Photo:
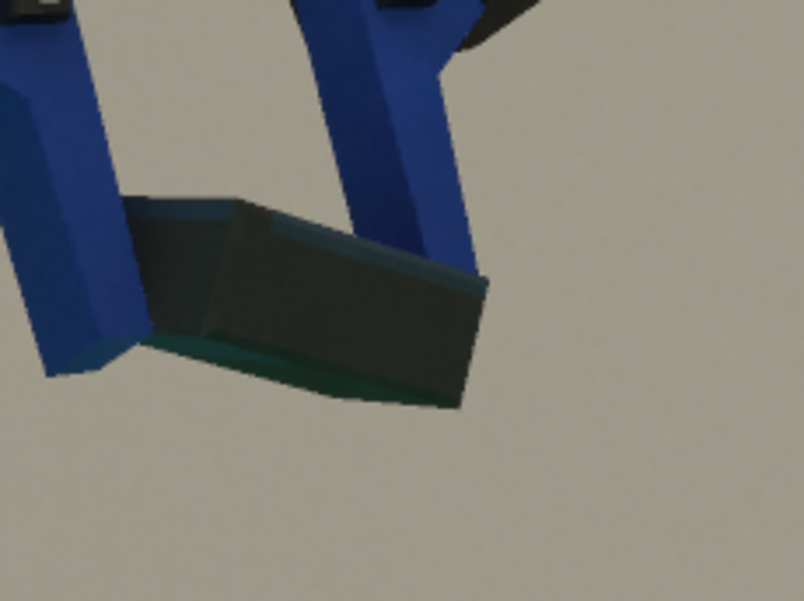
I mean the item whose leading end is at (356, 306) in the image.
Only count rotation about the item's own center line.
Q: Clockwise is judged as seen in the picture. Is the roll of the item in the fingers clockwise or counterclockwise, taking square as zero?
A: Clockwise
